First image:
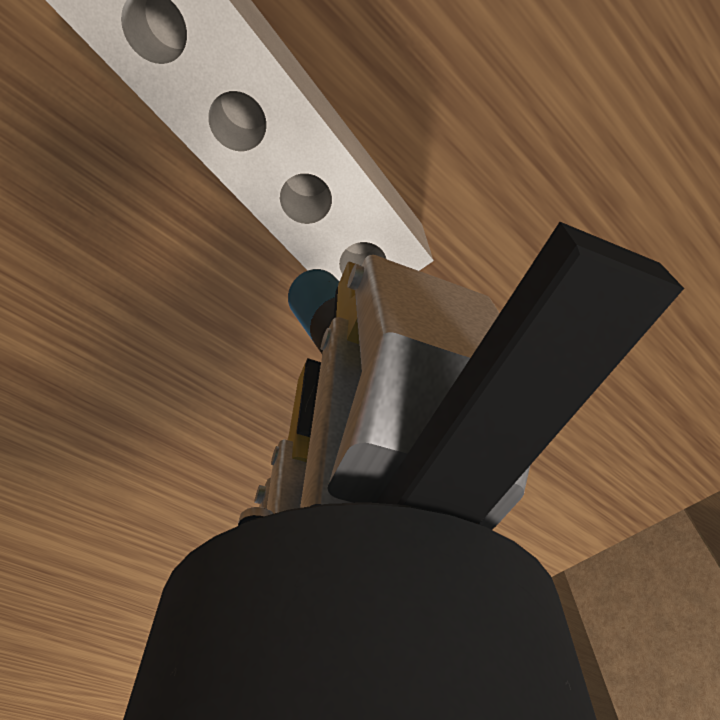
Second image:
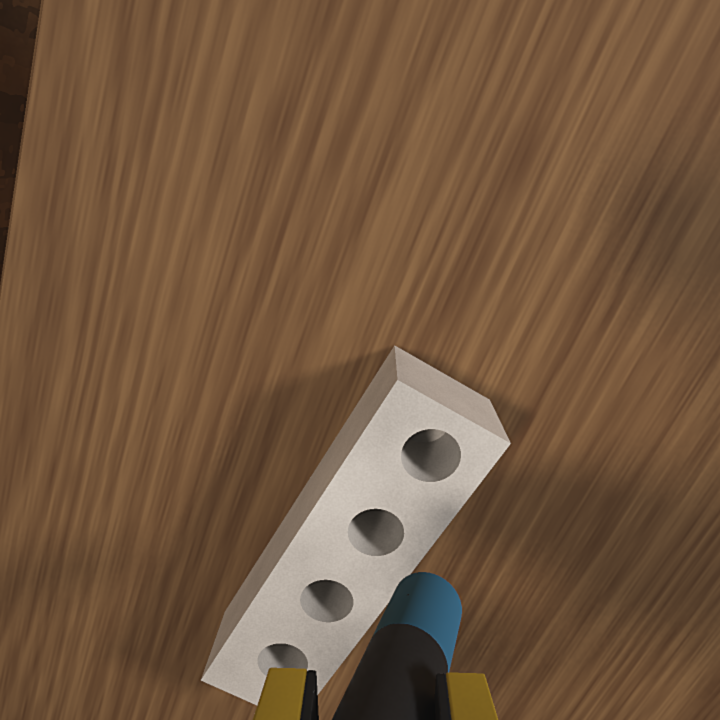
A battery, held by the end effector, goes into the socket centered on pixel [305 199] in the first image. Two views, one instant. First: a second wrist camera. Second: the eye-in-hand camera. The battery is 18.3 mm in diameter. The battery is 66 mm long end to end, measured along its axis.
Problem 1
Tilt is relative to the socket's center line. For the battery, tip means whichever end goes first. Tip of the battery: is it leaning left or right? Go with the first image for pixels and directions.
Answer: Left.
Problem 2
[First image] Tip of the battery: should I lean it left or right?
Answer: Right.
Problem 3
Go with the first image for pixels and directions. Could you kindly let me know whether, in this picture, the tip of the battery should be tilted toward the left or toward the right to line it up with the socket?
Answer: The tip should be tilted toward the right.
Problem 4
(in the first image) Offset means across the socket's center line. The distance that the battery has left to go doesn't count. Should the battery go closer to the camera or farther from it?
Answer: Closer
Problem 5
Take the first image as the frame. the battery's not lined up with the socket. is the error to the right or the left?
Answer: to the right
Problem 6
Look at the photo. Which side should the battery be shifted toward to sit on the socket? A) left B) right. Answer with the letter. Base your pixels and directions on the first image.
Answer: A
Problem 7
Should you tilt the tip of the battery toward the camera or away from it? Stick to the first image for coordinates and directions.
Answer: toward
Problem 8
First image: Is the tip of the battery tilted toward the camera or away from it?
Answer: away
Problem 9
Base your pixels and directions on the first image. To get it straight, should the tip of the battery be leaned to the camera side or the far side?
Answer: Lean it 12° to the camera side.
